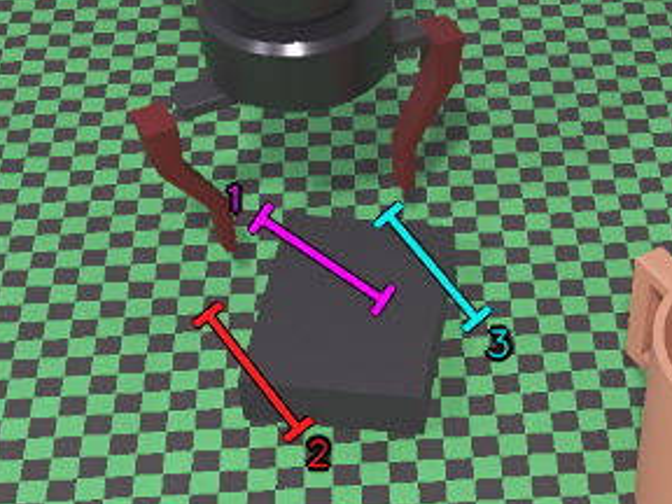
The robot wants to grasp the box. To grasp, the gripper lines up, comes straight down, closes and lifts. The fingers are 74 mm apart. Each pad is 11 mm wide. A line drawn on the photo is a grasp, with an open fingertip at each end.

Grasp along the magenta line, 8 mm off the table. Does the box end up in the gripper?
No.
